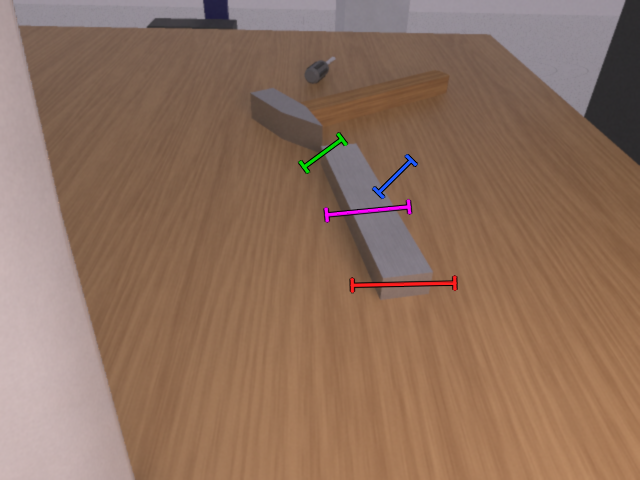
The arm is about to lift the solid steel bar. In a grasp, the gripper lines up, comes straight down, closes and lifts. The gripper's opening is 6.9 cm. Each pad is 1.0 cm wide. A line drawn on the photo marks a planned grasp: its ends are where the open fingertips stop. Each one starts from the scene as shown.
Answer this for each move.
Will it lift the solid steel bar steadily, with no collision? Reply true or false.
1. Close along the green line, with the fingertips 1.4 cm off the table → false
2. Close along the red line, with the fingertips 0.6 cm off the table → false
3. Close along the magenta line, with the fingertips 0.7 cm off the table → true
